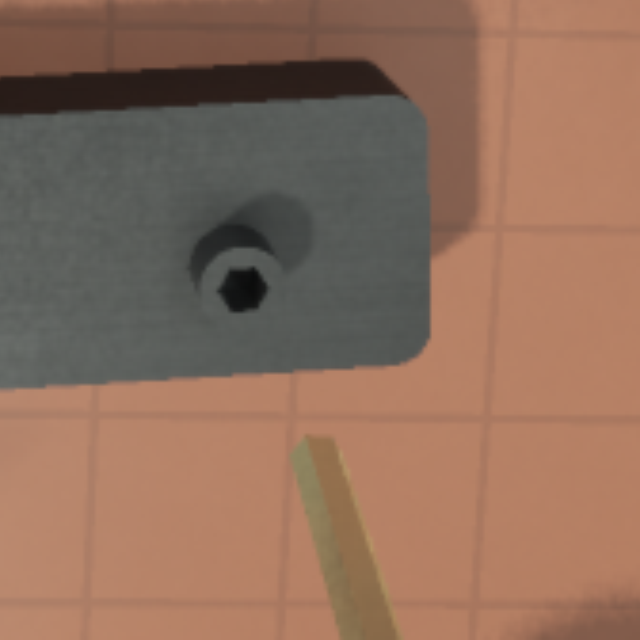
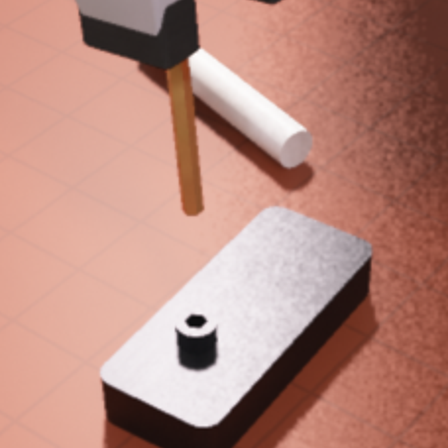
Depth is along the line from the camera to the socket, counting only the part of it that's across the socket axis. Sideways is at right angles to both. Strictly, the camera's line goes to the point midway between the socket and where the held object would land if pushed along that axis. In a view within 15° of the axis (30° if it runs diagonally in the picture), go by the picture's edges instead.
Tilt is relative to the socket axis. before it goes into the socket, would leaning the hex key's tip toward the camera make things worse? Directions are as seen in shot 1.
yes

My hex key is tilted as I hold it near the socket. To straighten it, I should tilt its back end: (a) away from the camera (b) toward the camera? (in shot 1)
b

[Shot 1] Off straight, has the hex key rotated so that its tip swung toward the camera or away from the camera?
Toward the camera

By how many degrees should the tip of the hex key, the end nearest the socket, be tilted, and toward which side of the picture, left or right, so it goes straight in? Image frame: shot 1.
5° to the left
